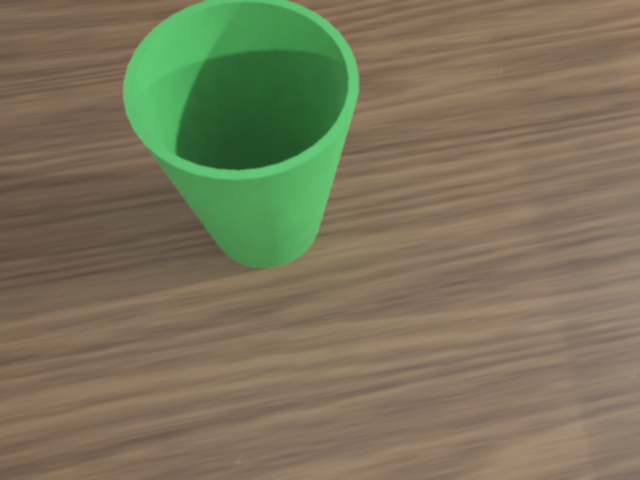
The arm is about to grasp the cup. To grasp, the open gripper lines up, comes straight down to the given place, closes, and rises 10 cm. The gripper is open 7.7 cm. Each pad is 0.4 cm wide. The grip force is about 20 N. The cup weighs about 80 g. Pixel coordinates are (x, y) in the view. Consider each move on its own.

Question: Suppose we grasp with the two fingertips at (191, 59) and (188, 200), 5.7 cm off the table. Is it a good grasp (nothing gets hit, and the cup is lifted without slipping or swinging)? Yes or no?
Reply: No

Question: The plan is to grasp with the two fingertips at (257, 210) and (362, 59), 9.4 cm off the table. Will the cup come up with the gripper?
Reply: No
